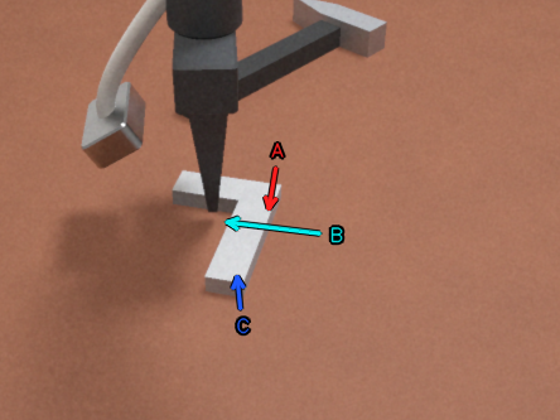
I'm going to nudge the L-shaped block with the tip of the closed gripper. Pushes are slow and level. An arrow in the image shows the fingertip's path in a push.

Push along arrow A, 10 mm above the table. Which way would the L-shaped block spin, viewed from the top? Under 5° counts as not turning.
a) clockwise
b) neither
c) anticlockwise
a
